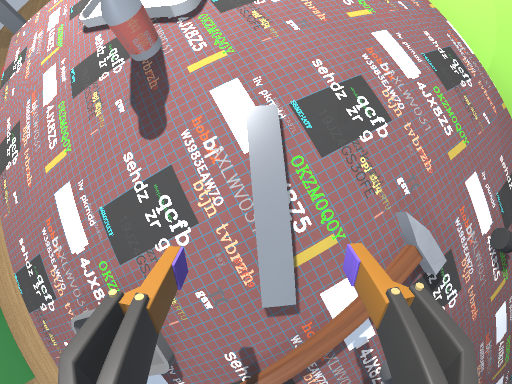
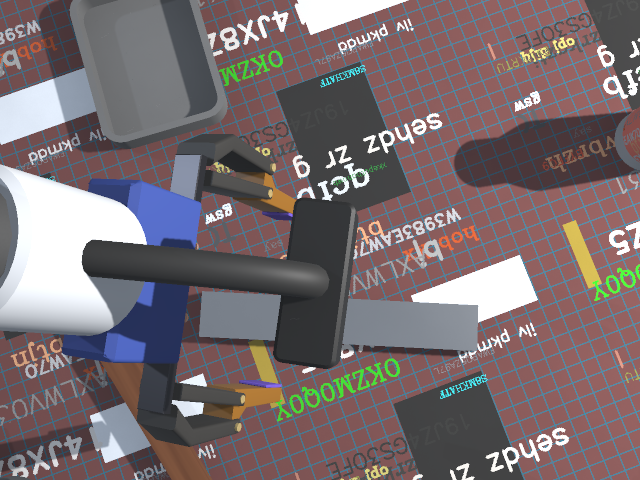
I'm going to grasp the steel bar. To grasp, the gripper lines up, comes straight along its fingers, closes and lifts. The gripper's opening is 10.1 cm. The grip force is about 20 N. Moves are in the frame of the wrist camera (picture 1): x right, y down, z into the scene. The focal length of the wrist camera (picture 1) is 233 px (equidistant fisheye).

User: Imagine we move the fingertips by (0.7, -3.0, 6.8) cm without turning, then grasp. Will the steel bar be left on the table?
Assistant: Yes

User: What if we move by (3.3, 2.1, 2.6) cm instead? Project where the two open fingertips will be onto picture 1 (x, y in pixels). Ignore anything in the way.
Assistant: (241, 277) and (368, 269)

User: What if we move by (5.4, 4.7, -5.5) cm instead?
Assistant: (275, 382) and (445, 343)

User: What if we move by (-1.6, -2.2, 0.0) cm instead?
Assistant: (160, 224) and (322, 224)

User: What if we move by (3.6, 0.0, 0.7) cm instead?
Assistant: (243, 258) and (386, 250)

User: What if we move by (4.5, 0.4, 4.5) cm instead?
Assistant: (257, 249) and (372, 243)

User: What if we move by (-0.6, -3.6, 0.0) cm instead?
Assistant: (175, 202) and (338, 200)

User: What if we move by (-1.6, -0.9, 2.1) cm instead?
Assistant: (173, 238) and (313, 238)

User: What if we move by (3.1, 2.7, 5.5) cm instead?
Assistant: (240, 272) and (352, 266)
